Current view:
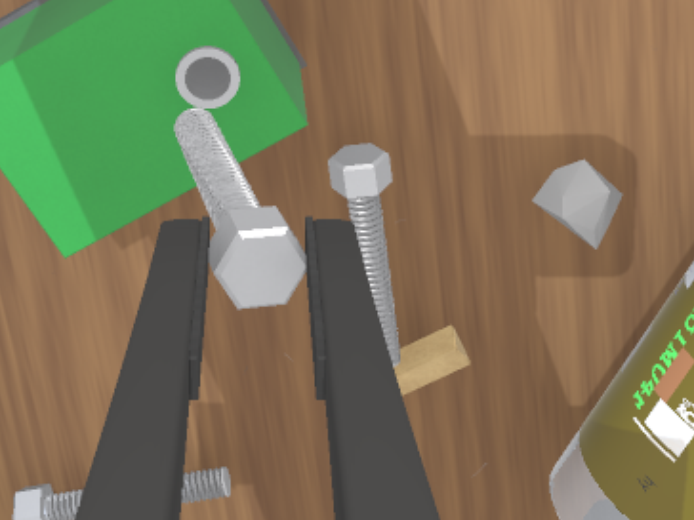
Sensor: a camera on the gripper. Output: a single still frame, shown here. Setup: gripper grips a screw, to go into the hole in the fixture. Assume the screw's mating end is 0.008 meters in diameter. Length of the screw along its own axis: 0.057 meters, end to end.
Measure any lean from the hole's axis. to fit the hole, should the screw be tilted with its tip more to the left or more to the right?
right
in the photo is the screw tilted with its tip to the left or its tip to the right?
left
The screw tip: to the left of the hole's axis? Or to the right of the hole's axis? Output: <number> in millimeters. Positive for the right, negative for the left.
-1.8
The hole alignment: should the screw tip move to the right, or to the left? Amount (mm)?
1.8 mm right
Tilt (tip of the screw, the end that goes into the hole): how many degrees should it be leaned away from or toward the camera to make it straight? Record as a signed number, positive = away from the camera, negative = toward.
-2°
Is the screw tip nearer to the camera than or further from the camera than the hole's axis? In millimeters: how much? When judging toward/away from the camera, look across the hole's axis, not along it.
3.1 mm further
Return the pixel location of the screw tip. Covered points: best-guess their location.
(194, 126)
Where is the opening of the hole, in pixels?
(207, 78)
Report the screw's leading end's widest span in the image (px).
41
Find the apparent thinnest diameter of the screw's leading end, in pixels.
37
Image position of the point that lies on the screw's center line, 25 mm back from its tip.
(220, 180)
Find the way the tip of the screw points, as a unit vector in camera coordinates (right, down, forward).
[-0.22, -0.30, 0.93]
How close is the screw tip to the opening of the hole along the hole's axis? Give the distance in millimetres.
18.0 mm
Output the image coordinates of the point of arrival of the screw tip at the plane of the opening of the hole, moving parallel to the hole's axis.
(197, 92)
